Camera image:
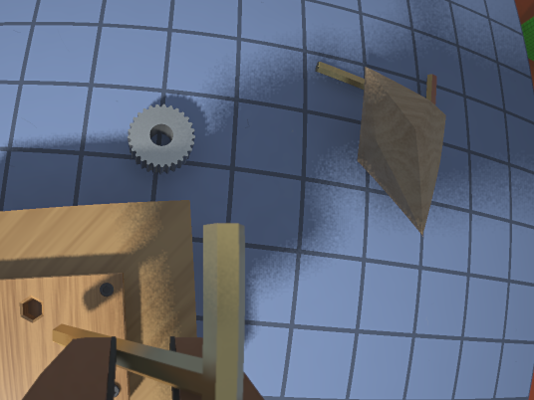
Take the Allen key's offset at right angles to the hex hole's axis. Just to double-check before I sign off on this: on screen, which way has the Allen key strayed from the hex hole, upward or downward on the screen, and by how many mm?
Downward, 7.2 mm
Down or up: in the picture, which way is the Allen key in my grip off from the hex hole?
down
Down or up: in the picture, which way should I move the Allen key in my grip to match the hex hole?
up
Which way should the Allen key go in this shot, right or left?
It should go left.
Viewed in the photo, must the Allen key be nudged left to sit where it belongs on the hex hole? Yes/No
Yes
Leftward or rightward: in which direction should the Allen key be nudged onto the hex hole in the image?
Leftward
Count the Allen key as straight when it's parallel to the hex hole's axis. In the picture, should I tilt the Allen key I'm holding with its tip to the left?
No
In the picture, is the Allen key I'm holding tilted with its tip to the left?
Yes
